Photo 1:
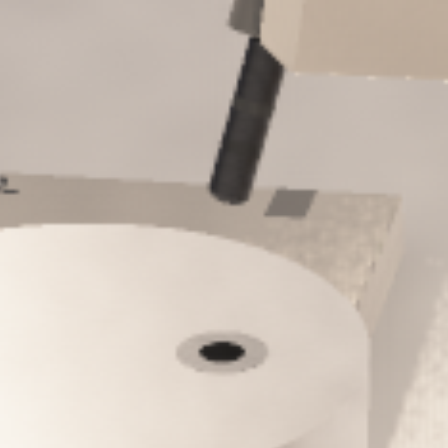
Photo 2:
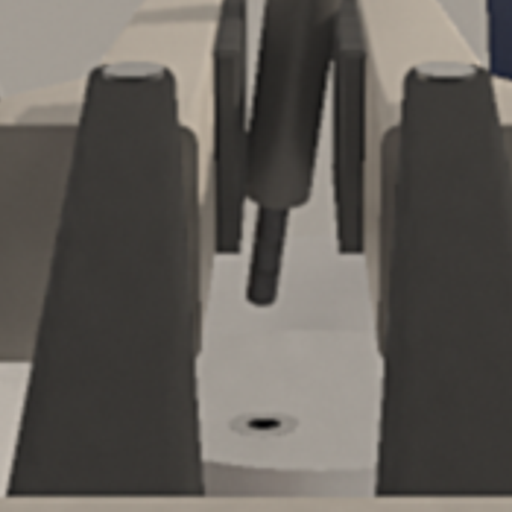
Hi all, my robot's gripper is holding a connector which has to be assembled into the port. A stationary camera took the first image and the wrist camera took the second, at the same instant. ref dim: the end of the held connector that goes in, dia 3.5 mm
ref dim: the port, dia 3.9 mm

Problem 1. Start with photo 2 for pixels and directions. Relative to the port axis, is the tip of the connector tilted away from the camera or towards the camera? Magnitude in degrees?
Away, 19°

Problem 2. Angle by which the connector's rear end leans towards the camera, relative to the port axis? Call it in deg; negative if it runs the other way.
+19

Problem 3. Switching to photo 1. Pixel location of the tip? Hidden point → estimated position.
(226, 200)

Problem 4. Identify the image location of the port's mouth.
(222, 352)

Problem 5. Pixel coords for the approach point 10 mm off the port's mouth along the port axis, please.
(221, 245)

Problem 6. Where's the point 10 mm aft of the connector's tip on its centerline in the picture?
(259, 84)

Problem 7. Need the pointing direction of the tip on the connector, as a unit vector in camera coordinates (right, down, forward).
[-0.27, 0.95, 0.18]

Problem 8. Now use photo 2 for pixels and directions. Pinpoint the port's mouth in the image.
(263, 424)

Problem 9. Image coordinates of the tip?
(260, 301)

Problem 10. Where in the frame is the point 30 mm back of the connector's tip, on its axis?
(294, 54)

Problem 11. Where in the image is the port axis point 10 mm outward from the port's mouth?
(263, 336)

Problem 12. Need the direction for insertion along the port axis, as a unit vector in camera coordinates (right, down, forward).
[0.00, 0.99, 0.13]

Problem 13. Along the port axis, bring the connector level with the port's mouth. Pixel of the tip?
(260, 425)

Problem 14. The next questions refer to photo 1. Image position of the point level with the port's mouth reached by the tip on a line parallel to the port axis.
(227, 353)

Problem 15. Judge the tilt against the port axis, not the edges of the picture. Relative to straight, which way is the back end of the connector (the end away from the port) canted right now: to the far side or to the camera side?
Far side

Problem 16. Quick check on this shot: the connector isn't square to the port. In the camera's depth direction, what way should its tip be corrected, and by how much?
Away from the camera, 13°
